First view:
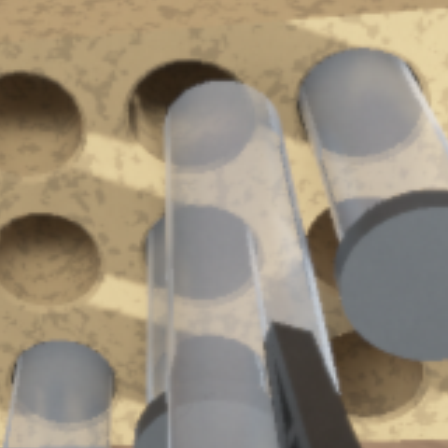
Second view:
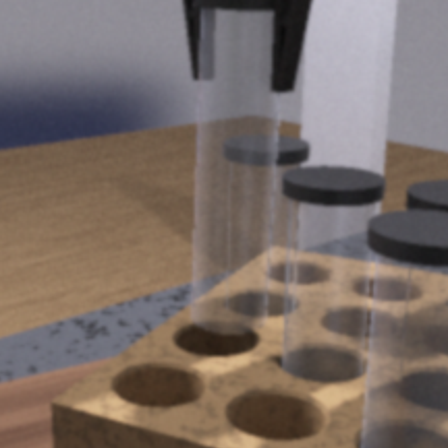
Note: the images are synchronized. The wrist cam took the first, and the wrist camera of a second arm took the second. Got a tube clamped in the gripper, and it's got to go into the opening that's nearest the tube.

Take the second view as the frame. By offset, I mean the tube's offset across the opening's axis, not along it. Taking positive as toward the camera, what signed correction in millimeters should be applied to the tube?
+6.3 mm
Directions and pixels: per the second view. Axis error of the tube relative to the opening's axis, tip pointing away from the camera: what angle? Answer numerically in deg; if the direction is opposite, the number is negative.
1
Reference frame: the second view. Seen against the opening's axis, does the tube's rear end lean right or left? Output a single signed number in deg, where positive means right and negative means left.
1
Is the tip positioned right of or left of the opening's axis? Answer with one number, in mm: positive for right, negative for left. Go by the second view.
4.3
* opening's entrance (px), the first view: (188, 117)
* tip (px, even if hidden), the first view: (222, 129)
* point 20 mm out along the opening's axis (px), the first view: (191, 163)
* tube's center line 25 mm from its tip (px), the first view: (229, 193)
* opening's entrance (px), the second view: (216, 338)
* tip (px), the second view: (228, 320)
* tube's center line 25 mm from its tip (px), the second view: (231, 255)
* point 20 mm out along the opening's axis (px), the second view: (217, 285)
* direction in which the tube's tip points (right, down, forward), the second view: [-0.04, 0.95, 0.32]
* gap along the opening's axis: 4.3 mm
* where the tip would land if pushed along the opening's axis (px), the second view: (228, 331)
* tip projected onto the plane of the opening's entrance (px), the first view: (220, 119)
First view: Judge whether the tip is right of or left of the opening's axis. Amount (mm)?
7.5 mm right
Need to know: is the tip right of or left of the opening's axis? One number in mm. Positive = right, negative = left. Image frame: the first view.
7.5
